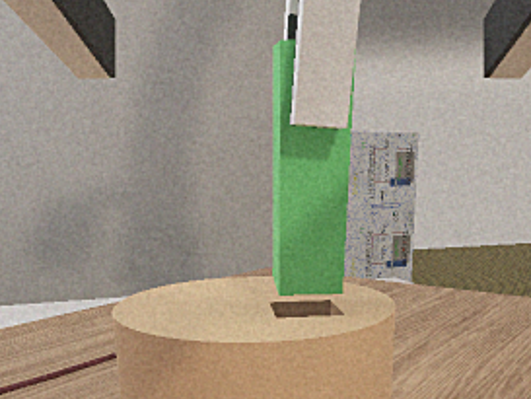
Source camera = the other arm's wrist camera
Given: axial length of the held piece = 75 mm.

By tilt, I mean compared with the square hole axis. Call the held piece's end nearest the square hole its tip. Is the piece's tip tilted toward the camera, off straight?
No.
